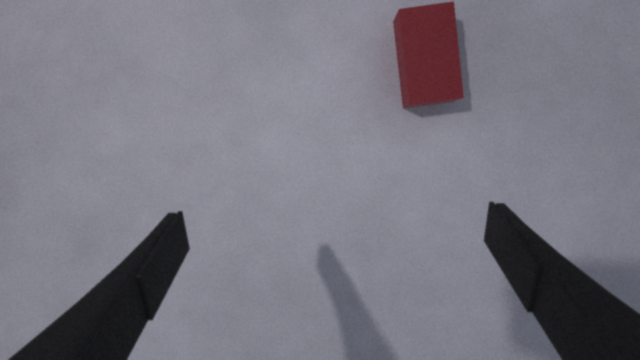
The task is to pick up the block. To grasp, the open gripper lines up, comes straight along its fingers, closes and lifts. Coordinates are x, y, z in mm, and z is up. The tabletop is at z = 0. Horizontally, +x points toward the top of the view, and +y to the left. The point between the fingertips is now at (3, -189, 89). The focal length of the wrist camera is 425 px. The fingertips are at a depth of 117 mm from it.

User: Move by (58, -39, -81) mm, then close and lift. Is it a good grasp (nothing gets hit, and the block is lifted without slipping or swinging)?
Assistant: Yes.
